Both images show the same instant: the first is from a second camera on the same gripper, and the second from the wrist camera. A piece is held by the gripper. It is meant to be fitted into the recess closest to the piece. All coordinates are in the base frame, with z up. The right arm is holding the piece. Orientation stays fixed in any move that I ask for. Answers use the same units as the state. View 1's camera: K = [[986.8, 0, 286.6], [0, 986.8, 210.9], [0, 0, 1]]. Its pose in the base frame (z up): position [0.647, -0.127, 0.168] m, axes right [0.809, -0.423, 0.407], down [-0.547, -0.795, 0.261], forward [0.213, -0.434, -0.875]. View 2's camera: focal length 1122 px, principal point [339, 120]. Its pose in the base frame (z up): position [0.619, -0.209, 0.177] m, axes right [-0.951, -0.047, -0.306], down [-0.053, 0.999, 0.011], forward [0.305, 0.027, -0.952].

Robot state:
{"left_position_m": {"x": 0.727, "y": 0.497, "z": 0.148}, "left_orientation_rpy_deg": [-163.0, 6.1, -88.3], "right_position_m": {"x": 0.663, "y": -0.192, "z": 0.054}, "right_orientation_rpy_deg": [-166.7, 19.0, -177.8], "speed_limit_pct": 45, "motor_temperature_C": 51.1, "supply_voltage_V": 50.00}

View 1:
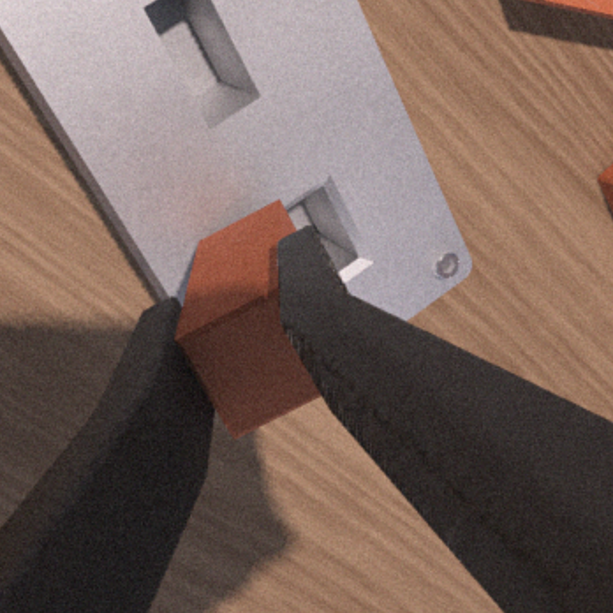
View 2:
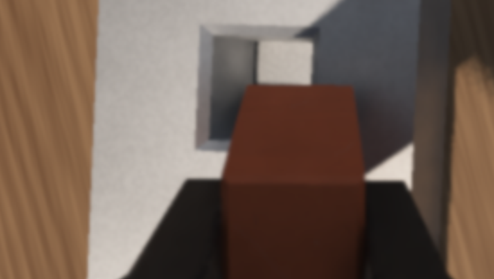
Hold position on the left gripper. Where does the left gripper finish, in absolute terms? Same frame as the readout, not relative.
{"x": 0.727, "y": 0.497, "z": 0.148}
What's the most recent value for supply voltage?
50.00 V
